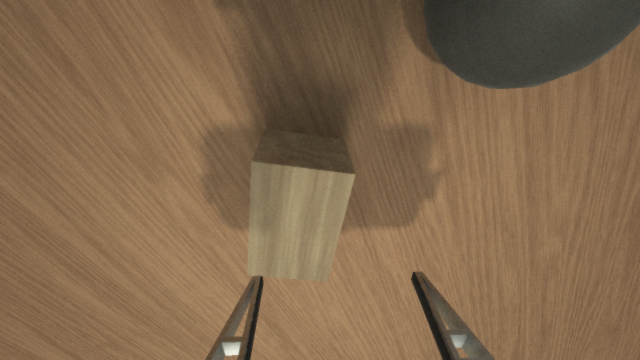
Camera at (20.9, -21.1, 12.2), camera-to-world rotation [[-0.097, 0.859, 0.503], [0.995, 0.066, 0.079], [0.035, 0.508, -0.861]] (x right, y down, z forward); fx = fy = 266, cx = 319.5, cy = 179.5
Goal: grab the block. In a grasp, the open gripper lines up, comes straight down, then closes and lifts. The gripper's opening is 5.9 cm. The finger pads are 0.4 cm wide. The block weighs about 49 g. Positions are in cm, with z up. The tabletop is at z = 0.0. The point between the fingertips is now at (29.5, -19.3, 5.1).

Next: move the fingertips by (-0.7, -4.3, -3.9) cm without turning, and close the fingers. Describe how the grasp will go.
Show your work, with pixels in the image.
Open fingertips: (187, 201) and (307, 199)
Their height above the table: 1.1 cm
Way in: a finger hits the block at (308, 226).
Answer: A finger hits the block on the way in.

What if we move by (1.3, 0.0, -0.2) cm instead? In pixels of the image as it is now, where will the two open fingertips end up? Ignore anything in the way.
(264, 295) and (402, 291)

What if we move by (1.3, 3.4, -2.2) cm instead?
(339, 263) and (455, 260)
